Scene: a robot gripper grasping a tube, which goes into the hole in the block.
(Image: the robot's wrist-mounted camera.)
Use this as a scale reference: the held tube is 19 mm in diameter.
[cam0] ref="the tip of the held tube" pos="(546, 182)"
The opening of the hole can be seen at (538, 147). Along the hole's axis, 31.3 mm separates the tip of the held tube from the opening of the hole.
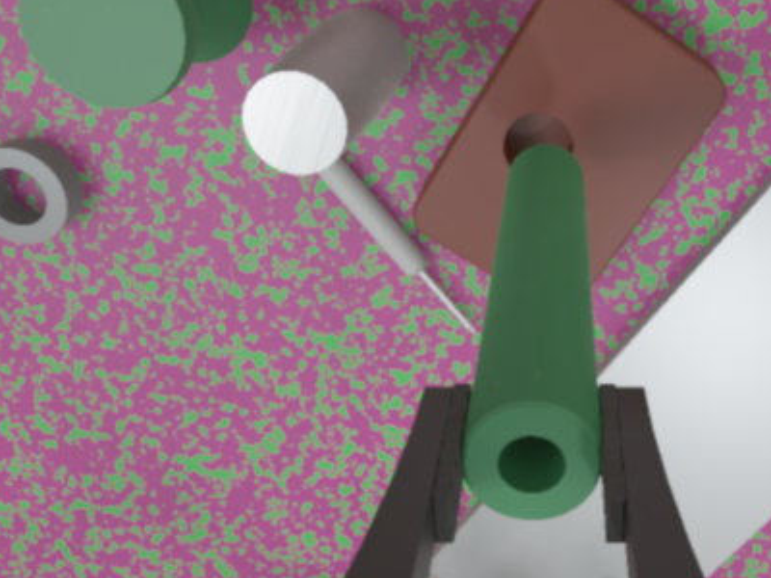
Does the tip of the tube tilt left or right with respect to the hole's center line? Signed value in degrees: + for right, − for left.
0
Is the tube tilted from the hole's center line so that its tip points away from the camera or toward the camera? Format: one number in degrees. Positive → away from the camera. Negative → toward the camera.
0
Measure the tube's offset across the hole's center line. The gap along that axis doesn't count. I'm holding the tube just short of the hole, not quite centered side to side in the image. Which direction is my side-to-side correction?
Leftward.
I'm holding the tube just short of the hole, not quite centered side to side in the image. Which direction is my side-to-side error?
Rightward.
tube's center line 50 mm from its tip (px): (542, 255)
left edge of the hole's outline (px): (503, 144)
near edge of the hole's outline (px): (540, 112)
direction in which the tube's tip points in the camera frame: [0.00, -0.47, 0.89]
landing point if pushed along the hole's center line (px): (547, 148)
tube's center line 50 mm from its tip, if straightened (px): (542, 255)
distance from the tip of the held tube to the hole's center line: 2.7 mm
